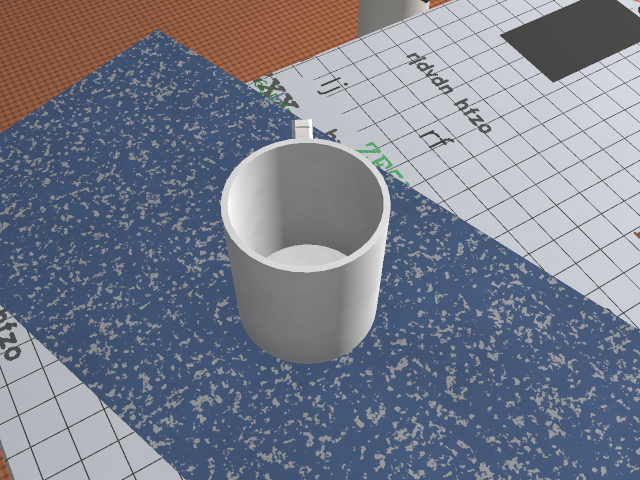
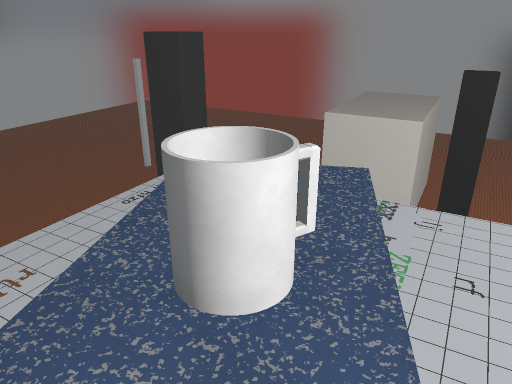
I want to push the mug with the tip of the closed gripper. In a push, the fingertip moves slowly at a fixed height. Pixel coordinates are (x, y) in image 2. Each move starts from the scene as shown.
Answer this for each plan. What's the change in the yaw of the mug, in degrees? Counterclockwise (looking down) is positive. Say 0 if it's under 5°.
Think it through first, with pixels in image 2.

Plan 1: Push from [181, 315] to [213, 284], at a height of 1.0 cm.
Center of mass: [240, 221]
Looking along the push, its line passes 0.3 cm left of the center of mass.
That leaves almost no lever to turn it.
Answer: 0

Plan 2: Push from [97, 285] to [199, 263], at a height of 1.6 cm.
Center of mass: [240, 221]
Looking along the push, its line passes 0.1 cm left of the center of mass.
That leaves almost no lever to turn it.
Answer: 0
